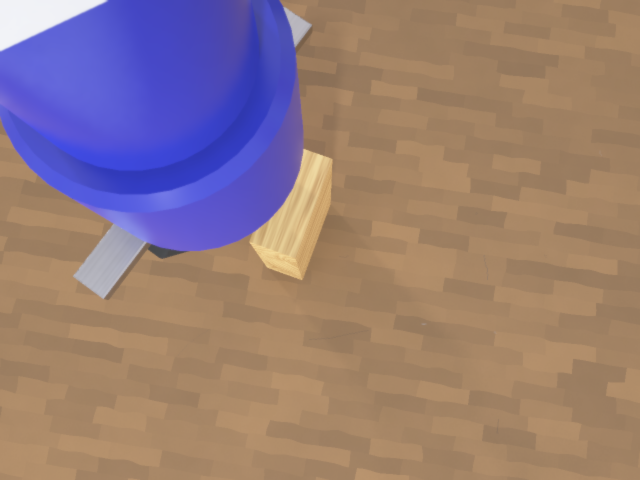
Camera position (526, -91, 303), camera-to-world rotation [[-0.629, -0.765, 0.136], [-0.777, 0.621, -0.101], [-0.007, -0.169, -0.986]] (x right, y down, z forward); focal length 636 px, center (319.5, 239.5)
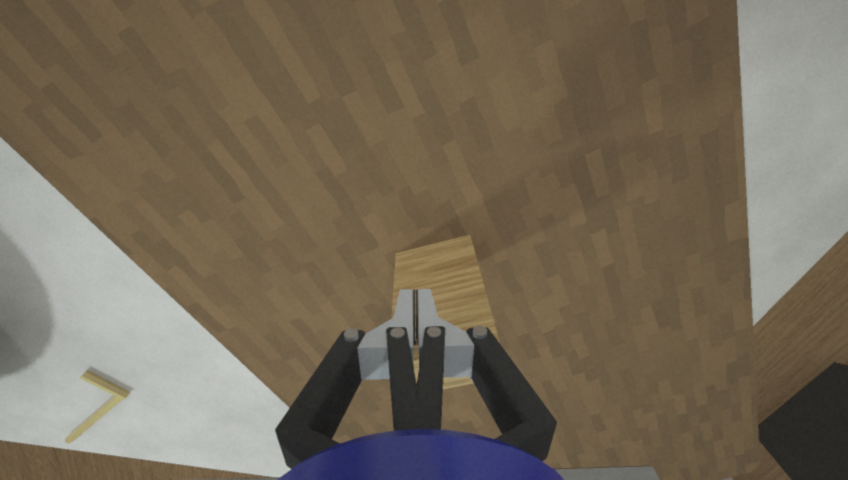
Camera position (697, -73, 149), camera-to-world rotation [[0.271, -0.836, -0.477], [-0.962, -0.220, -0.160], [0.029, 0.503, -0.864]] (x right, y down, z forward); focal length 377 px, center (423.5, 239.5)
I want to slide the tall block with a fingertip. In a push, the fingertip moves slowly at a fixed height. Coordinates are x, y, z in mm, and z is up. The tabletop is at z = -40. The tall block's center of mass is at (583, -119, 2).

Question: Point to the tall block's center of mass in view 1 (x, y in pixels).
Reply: (295, 220)
